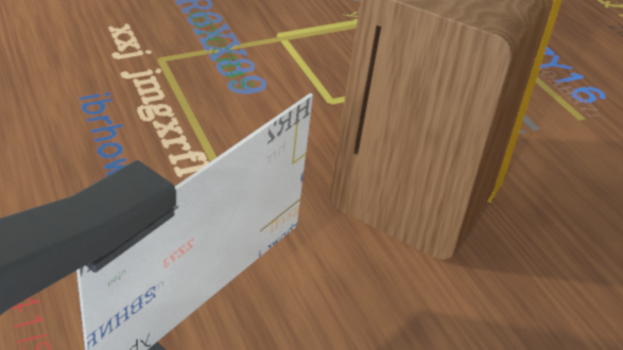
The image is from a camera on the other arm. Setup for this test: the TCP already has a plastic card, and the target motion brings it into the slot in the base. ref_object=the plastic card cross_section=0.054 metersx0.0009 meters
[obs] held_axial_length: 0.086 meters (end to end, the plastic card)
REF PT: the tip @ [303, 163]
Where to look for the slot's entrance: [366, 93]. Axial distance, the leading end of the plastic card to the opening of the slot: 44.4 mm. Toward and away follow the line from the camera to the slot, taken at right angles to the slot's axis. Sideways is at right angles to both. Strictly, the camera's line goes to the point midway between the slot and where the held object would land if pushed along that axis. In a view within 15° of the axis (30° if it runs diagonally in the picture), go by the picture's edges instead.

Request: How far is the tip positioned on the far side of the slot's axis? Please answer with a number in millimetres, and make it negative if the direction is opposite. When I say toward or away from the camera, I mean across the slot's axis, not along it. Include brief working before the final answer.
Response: Tip at [303, 163], slot at [366, 93]
Gap along the axis ≈ 44.4 mm
Pushed straight in, it lands at [369, 94]
Its miss has a component of 1.8 px nearer to the camera
Scale that way ≈ 2.25 px/mm
Offset = 1.8 / 2.25 = 0.8 mm
=> -0.8
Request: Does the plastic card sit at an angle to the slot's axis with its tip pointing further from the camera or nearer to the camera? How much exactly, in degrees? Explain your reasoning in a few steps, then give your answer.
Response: If it were straight, the plastic card would be seen about 47° from end-on
It's seen about 52° from end-on
Its back end leans 52 - 47 = 5° further from the camera, so its tip points nearer to the camera
=> Nearer, 5°
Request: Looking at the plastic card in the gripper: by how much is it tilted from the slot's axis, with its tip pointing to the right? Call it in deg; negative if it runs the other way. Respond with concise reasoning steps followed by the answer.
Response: Tip at [303, 163]
50 mm back along its center line: [187, 252]
If it were straight, that would be at [208, 263]
The difference has a component of 23.2 px to the left
At about 3.79 px/mm, that's 23.2 / 3.79 = 6.1 mm
Its back end leans asin(6.1 / 50) = 7° that way, so its tip points to the right
=> +7
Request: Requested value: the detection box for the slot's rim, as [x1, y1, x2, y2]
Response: [353, 26, 381, 154]
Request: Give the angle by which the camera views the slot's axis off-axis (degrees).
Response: 41°
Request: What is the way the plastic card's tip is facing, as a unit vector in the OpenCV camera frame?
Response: [0.72, -0.41, 0.56]
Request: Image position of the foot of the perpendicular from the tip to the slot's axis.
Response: [300, 163]
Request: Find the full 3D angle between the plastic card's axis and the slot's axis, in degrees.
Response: 8°
